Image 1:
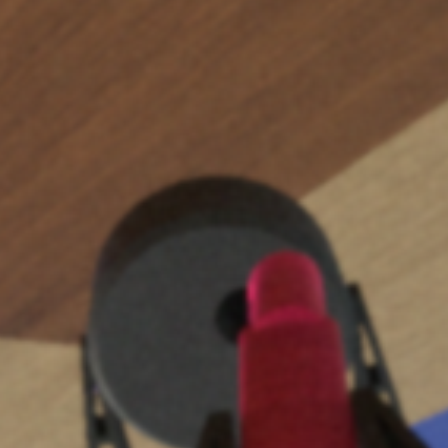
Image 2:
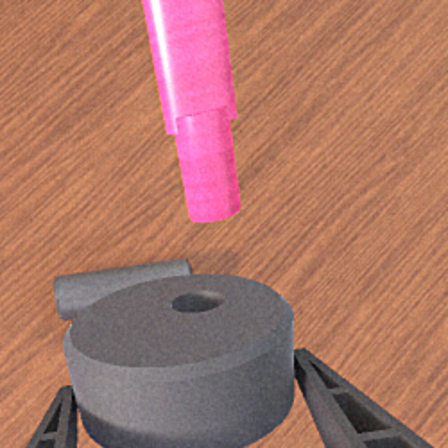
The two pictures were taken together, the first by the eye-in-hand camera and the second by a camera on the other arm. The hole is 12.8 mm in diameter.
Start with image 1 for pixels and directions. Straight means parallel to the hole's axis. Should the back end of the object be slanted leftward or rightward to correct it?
It should be slanted rightward.

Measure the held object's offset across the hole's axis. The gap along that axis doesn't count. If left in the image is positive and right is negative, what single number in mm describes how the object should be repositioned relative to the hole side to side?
+8 mm

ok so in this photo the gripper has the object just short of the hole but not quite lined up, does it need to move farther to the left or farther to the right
farther to the left

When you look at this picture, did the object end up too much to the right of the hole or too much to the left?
right

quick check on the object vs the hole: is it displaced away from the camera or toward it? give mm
toward the camera, 12 mm

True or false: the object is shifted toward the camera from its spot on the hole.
True

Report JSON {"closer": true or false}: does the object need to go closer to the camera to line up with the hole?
{"closer": false}
